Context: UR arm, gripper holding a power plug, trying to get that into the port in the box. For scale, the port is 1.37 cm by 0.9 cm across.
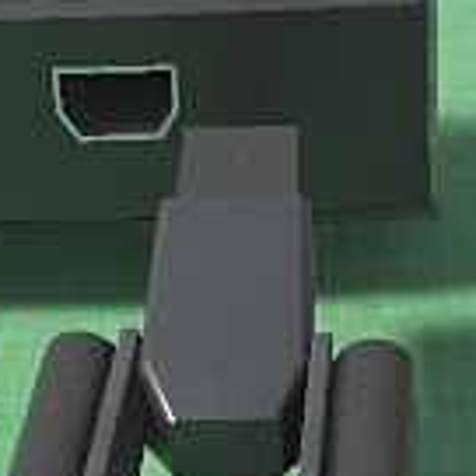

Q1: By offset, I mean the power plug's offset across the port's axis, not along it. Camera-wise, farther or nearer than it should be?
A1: Farther
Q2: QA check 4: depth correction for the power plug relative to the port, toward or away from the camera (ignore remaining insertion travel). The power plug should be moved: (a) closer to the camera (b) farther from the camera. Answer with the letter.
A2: a
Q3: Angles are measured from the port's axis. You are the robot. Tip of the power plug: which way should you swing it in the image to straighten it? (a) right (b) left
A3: b
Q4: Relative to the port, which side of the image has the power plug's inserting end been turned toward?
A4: Right
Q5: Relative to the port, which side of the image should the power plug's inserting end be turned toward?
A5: Left
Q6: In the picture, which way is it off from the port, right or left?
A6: right
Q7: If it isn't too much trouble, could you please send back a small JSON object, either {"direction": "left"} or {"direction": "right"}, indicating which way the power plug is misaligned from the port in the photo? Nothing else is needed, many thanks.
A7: {"direction": "right"}
